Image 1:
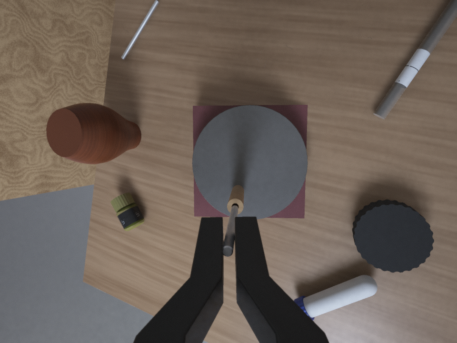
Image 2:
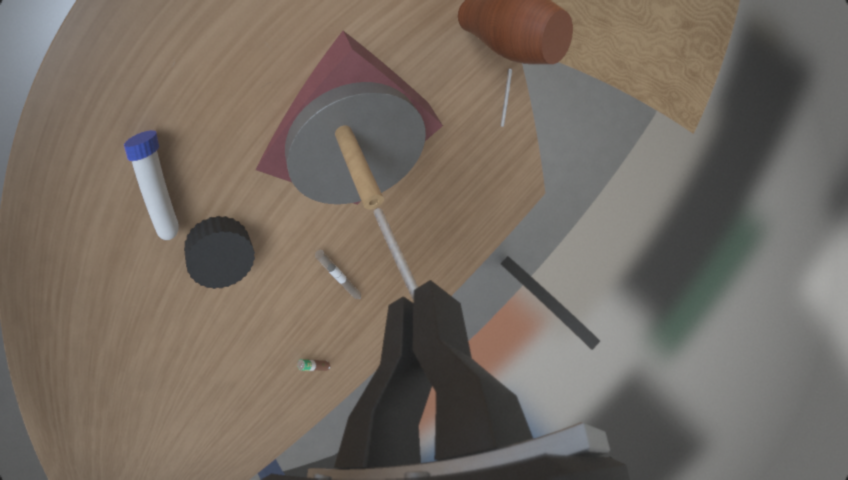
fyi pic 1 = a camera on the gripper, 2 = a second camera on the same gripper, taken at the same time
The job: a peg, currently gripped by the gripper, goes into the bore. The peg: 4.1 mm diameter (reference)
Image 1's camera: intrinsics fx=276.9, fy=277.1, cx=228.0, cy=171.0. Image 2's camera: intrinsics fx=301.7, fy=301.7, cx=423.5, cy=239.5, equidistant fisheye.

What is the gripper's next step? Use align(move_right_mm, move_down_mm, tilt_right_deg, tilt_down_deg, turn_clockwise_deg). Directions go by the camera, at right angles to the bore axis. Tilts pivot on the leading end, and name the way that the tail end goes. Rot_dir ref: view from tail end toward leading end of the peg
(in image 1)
align(0.0, -0.1, 0, 0, 0)
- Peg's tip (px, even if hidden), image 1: x=234, y=208
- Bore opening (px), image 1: x=235, y=206
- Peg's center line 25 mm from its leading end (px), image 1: x=232, y=220
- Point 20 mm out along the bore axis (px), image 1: x=233, y=215
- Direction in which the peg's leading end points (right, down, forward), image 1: [0.06, -0.10, 0.99]
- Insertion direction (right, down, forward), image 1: [0.06, -0.10, 0.99]
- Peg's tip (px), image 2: x=377, y=210
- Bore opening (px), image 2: x=373, y=202
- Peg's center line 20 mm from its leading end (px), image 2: x=393, y=246
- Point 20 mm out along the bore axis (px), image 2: x=389, y=237
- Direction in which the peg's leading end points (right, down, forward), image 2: [-0.42, -0.80, 0.43]
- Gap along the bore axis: 5.0 mm
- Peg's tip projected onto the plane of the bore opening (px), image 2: x=373, y=202
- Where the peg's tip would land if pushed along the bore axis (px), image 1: x=235, y=206
